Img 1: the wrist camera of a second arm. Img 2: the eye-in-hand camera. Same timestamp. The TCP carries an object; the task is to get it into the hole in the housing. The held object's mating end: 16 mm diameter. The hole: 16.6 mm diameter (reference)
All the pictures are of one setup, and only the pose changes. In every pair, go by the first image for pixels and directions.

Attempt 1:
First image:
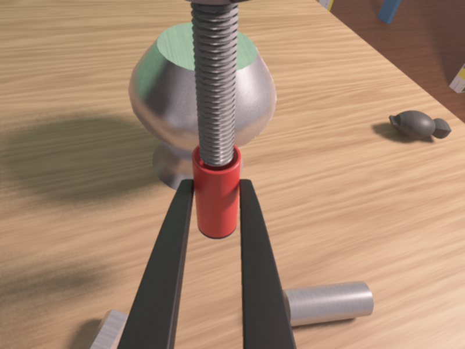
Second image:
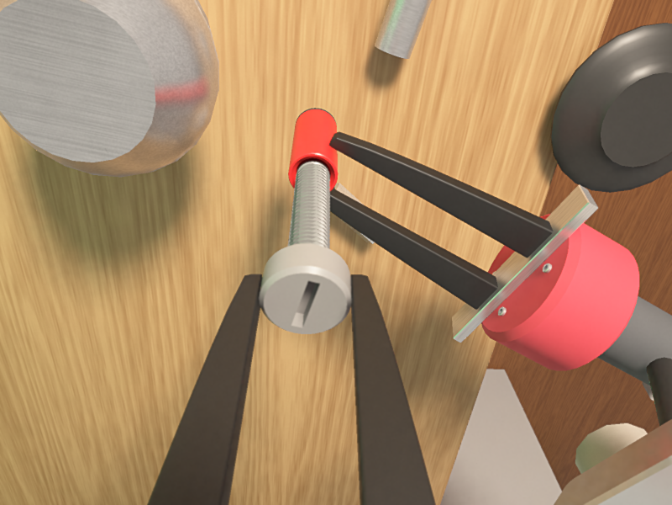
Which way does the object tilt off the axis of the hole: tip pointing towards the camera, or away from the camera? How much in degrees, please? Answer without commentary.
0.0°

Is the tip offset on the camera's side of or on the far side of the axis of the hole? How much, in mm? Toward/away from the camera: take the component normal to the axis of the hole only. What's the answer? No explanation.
0.0 mm

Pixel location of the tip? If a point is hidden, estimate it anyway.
(216, 155)

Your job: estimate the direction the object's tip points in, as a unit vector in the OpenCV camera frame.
[-0.03, 0.67, 0.74]

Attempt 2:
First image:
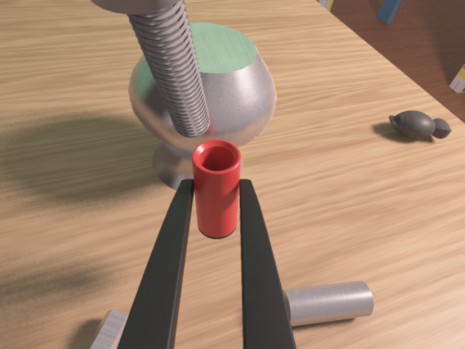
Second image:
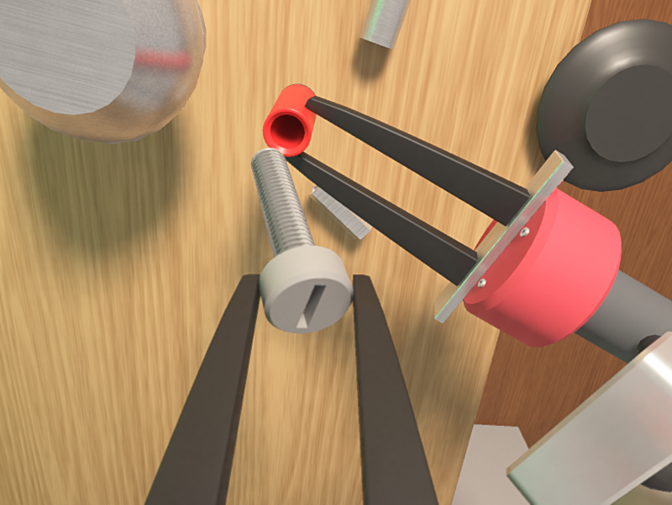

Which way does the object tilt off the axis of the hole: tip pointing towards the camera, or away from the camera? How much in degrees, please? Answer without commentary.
Away, 20.7°

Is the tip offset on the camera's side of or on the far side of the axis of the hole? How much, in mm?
Far side, 3.2 mm

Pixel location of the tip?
(192, 122)

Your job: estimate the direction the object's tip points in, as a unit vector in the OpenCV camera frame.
[0.05, 0.36, 0.93]

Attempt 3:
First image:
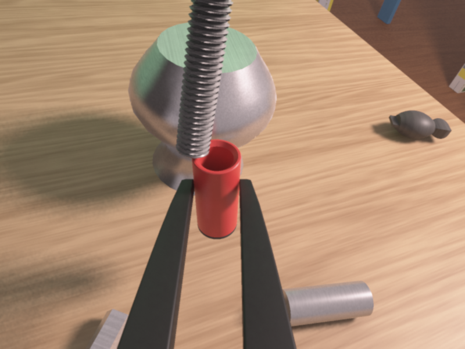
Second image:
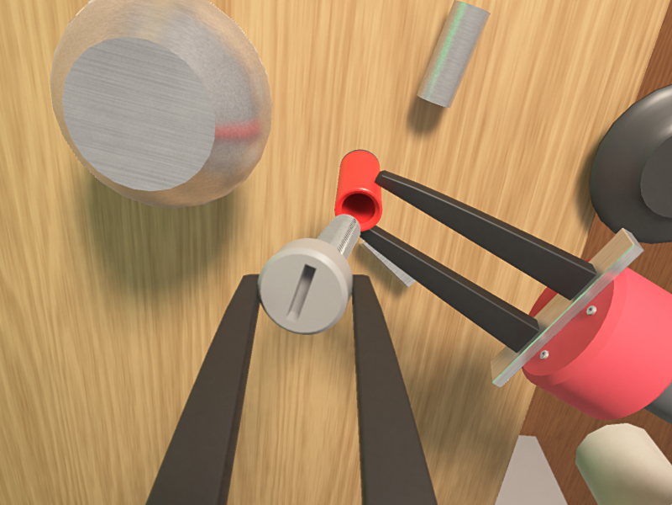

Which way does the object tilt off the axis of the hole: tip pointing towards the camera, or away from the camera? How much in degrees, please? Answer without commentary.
Towards, 12.4°

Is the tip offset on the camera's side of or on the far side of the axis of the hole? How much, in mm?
Far side, 2.2 mm

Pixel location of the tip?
(192, 149)

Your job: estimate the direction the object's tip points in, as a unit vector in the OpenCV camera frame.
[-0.18, 0.81, 0.56]

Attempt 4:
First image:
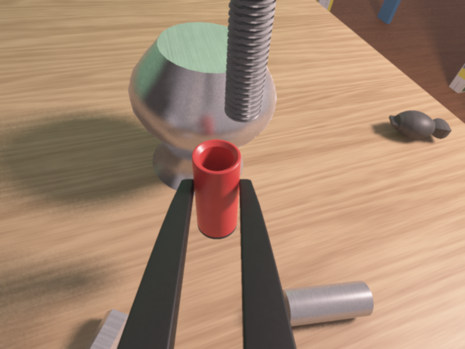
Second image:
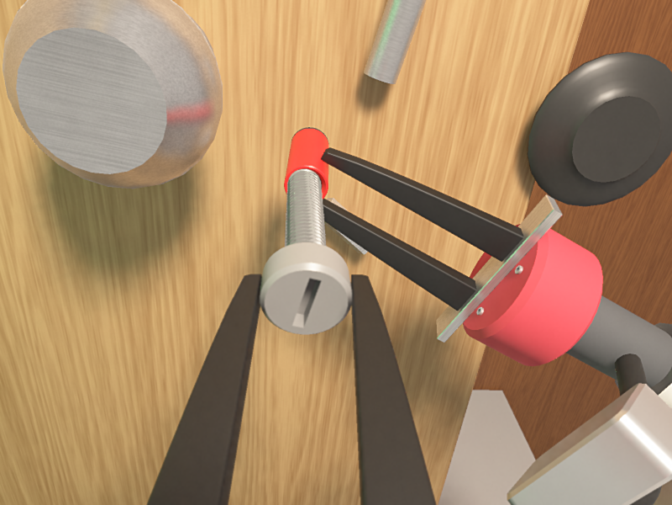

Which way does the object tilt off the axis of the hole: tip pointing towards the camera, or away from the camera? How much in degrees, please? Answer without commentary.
Away, 2.7°

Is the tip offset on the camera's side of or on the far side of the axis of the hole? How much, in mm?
Far side, 5.5 mm

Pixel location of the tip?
(242, 111)

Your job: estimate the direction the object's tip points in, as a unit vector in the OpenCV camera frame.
[-0.05, 0.64, 0.77]
